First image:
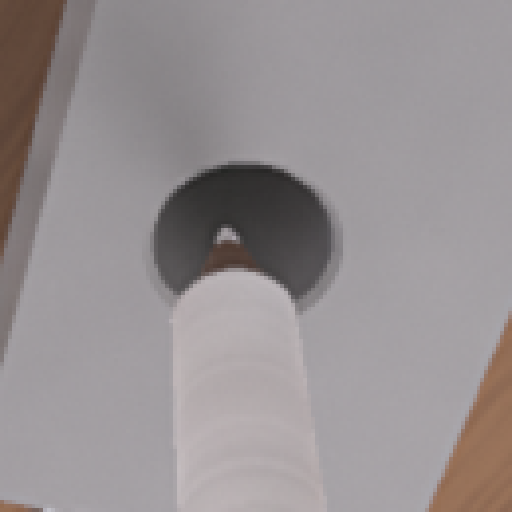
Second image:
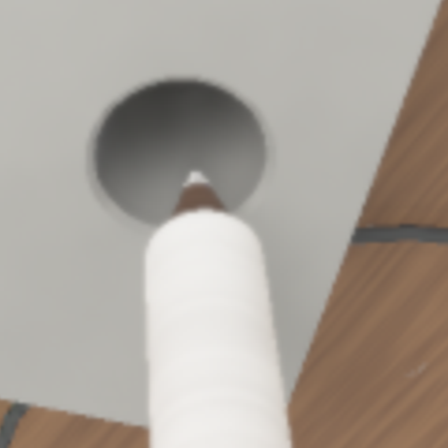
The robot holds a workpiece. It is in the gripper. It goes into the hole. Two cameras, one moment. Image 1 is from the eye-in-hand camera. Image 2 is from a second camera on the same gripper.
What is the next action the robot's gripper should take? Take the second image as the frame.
It's lined up and straight, so push it straight in.
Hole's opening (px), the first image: [242, 247]
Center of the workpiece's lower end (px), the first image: [226, 233]
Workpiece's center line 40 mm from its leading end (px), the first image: [247, 467]
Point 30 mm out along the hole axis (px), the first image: [260, 414]
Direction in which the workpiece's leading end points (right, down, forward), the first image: [-0.01, -0.47, 0.88]
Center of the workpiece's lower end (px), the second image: [196, 176]
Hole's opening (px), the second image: [180, 160]
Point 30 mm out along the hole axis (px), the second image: [192, 315]
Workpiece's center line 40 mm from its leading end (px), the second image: [216, 397]
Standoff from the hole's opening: 0.1 mm
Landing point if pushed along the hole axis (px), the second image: [196, 175]
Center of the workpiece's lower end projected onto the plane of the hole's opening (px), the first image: [226, 232]
